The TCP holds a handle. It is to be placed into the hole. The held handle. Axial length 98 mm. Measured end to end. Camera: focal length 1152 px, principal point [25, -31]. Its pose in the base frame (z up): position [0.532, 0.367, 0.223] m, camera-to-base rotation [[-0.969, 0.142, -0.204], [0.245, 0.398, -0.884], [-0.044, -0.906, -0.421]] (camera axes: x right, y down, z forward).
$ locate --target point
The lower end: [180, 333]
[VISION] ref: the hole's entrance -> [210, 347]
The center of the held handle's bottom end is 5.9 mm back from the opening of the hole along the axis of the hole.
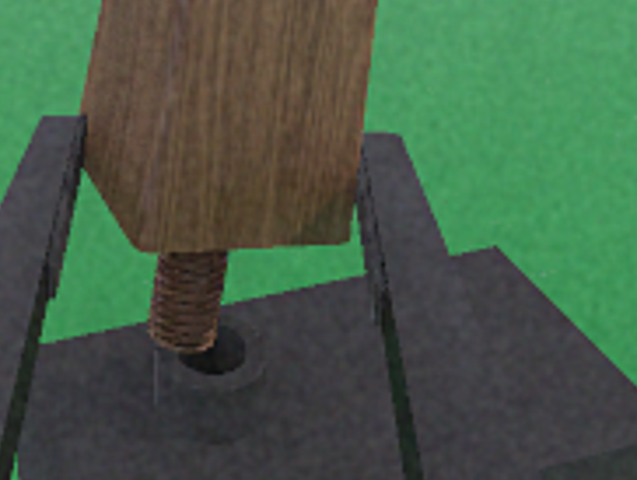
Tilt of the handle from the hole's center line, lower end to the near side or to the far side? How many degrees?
9° to the near side

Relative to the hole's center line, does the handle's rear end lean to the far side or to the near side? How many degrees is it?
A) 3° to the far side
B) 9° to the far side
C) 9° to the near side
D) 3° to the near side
B

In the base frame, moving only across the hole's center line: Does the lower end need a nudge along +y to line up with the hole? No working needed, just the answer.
no

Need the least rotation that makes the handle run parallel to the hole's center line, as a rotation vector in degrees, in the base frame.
[-6, 10, 0]

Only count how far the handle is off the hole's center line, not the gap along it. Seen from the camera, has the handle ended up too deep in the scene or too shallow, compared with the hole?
Too shallow

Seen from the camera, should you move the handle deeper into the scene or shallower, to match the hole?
Deeper

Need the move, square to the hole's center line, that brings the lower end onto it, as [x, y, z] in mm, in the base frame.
[-5.5, -1.9, 0.0]

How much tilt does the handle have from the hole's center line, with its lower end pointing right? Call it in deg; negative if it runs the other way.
-7
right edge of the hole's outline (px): [247, 350]
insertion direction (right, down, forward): [0.04, 0.91, 0.42]
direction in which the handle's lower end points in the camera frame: [-0.10, 0.95, 0.29]
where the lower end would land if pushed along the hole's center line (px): [180, 365]
